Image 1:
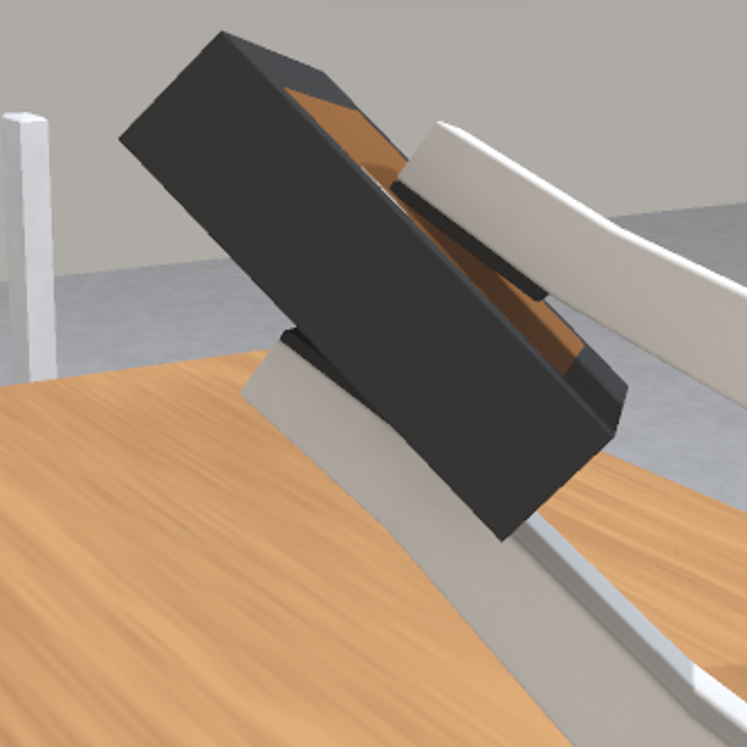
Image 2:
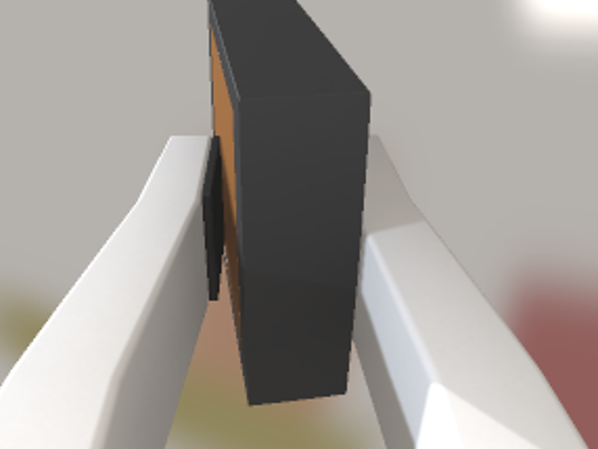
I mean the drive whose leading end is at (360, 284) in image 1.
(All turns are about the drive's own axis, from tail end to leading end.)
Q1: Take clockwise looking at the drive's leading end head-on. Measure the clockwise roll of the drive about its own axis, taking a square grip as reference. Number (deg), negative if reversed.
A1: +9
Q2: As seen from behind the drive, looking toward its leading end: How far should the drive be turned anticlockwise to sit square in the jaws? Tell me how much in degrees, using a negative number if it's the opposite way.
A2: -9
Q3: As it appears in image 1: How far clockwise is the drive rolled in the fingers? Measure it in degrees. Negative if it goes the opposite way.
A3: +9
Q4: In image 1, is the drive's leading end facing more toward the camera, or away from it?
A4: Toward
